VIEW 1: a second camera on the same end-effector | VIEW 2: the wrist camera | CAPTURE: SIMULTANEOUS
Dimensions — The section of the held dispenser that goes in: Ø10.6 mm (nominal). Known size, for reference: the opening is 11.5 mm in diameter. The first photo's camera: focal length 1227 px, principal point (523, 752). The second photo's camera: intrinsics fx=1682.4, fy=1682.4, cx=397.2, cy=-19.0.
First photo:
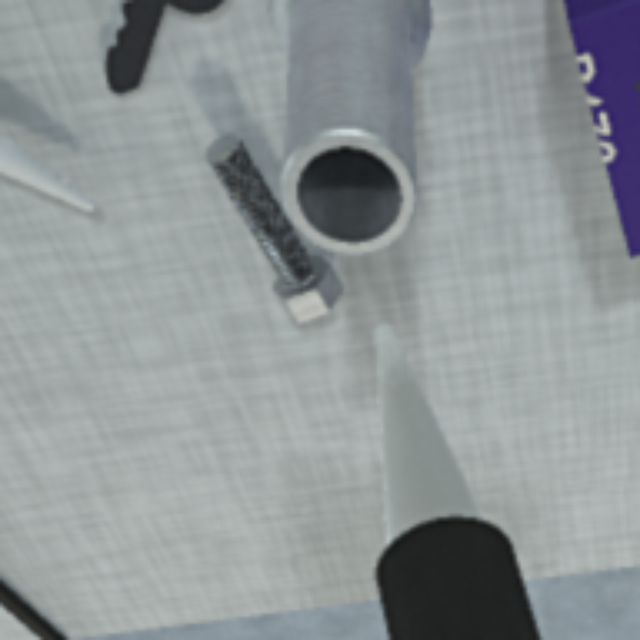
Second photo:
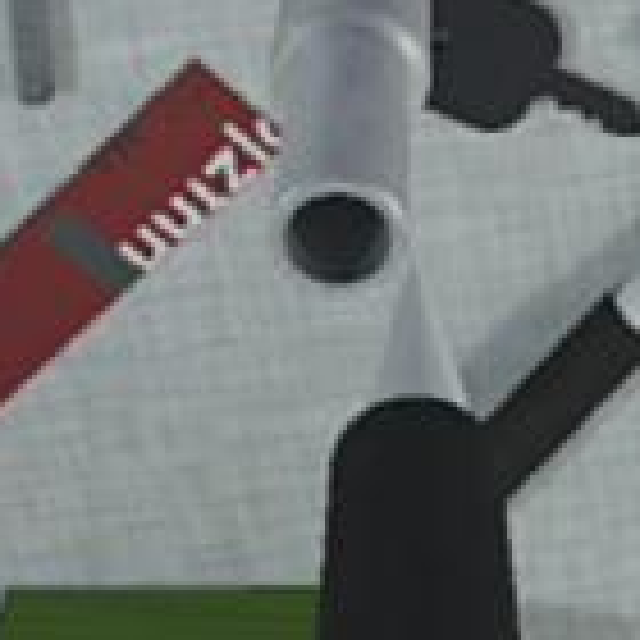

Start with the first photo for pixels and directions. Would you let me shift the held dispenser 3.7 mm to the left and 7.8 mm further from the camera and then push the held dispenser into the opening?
Not yet. That move goes the wrong way. Swing the held dispenser's tail end 9 degrees to the left, pivoting on its tip. Shift the held dispenser 3.7 mm to the left and 7.8 mm nearer to the camera. Then slide it straight in.
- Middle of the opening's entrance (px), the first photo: (349, 196)
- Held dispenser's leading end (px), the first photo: (384, 331)
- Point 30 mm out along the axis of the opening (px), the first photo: (349, 379)
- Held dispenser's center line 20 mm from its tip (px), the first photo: (417, 458)
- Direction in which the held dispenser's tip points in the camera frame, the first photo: [-0.23, -0.82, 0.52]
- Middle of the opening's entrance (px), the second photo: (337, 239)
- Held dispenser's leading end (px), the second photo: (413, 280)
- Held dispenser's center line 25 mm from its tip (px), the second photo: (415, 410)
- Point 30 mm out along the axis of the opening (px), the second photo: (324, 424)
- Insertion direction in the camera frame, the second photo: [0.01, -0.40, 0.92]
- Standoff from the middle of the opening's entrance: 12.7 mm
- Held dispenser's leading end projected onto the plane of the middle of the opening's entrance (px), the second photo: (413, 211)
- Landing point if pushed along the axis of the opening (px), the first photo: (383, 260)
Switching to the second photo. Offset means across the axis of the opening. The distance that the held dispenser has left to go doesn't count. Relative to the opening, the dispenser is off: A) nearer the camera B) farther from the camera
A
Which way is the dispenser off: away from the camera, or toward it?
toward
